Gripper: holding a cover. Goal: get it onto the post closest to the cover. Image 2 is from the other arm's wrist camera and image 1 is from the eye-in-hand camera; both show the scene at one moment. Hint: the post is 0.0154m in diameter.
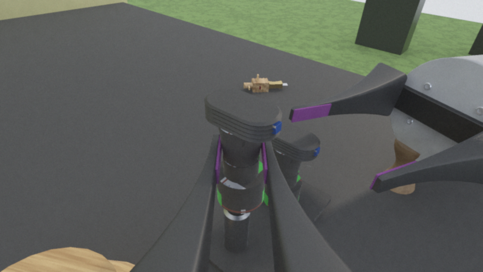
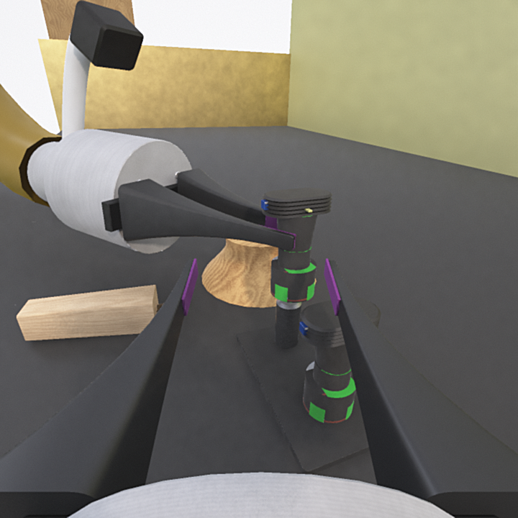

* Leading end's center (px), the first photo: (240, 195)
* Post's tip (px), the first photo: (237, 207)
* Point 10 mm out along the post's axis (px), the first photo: (237, 195)
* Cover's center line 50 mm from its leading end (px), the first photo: (241, 120)
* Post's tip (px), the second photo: (289, 299)
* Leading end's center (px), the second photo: (291, 291)
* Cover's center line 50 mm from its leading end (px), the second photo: (297, 209)
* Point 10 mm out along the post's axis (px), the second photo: (290, 285)
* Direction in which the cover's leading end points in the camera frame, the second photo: [-0.01, 0.90, 0.43]
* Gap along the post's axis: 8 mm
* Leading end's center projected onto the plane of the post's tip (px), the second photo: (291, 302)
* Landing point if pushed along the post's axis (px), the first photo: (240, 204)

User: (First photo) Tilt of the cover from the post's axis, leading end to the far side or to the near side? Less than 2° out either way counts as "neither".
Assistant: neither

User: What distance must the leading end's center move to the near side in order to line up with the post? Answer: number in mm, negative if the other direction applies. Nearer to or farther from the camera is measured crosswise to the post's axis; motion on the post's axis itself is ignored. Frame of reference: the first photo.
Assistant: +2

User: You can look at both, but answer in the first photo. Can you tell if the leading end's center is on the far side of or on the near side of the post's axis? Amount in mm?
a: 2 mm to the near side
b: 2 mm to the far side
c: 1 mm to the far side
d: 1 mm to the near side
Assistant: b

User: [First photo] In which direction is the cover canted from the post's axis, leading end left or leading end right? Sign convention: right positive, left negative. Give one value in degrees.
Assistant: +1

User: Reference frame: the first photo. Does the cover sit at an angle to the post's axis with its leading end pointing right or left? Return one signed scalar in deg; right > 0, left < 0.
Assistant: +1
